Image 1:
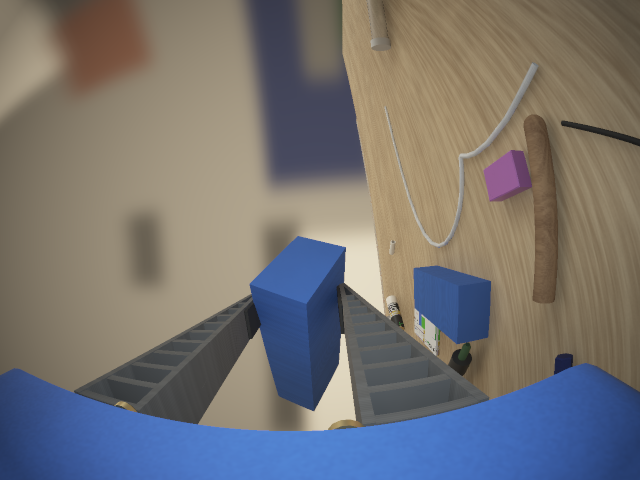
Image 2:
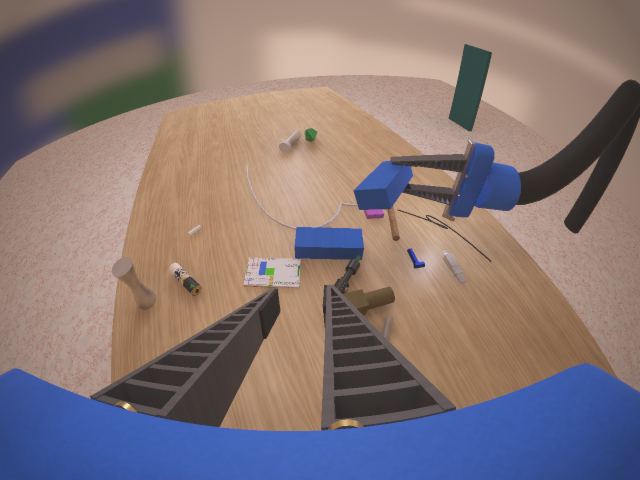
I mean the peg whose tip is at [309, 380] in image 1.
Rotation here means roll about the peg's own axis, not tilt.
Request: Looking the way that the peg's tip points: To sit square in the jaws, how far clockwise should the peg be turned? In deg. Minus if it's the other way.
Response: -26

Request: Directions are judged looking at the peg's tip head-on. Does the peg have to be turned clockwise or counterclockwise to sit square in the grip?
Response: clockwise

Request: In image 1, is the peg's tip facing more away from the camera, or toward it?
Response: away
